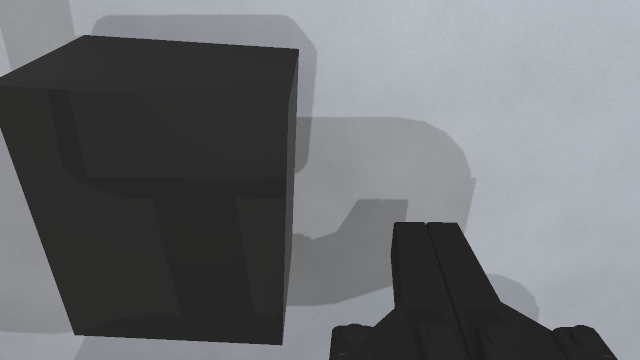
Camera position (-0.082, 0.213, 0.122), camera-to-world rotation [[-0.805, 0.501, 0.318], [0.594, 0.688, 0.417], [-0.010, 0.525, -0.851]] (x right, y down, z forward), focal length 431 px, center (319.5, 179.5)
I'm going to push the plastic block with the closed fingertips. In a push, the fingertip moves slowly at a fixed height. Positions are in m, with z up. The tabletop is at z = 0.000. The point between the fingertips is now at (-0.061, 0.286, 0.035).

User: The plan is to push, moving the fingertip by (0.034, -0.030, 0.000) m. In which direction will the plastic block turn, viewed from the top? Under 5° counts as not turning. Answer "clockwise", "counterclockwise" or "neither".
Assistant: neither

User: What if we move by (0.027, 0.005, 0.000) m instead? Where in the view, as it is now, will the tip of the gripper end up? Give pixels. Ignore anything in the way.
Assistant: (347, 295)

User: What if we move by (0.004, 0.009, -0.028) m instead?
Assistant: (409, 207)

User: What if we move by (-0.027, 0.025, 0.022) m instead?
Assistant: (607, 321)
